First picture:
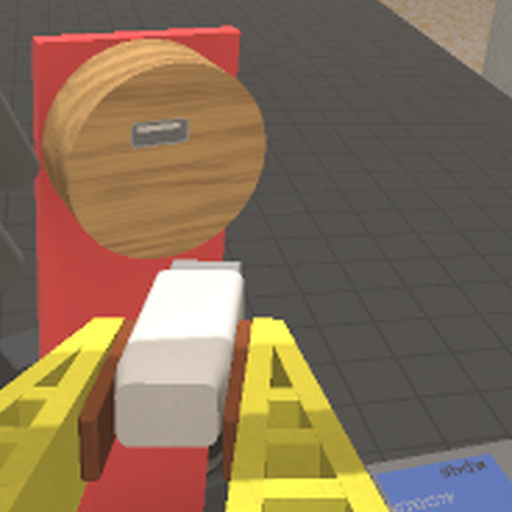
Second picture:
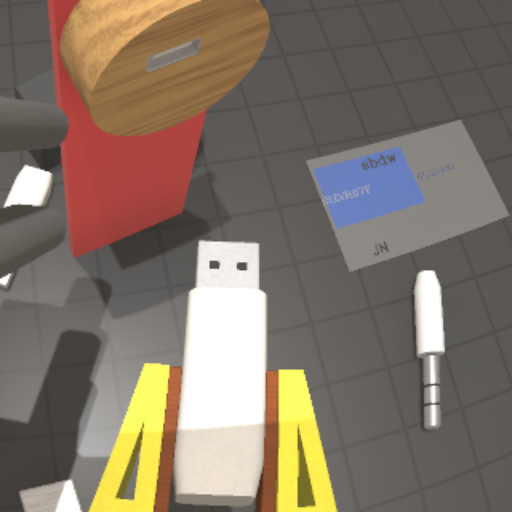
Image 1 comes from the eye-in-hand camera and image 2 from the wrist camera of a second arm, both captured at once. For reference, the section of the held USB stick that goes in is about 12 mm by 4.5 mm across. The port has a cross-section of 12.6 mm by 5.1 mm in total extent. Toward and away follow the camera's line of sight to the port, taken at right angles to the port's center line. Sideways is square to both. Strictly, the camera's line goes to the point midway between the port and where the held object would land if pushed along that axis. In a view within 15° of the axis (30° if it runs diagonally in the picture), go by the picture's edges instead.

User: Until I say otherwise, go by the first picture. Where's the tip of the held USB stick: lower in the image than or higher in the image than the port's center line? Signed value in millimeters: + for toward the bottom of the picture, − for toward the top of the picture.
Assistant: 12.7
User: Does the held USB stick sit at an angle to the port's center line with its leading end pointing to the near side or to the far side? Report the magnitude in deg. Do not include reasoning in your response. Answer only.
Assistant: far side, 30°
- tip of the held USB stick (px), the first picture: (207, 272)
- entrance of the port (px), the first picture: (160, 132)
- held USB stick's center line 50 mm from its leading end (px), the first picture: (167, 411)
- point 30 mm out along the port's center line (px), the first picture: (224, 190)
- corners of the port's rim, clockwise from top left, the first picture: (132, 124), (187, 118), (186, 140), (132, 147)
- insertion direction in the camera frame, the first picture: [-0.54, -0.40, 0.74]
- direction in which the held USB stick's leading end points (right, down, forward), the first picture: [-0.03, -0.23, 0.97]
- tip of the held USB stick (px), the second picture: (228, 247)
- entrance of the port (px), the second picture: (173, 54)
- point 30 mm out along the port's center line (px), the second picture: (244, 164)
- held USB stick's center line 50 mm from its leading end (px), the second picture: (215, 494)
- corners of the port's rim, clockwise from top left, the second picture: (148, 57), (200, 38), (197, 52), (147, 71)
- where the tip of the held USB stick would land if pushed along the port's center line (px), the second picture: (137, 93)
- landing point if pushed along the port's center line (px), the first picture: (122, 179)
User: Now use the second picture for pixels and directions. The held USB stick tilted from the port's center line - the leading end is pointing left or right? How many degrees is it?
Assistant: right, 25°
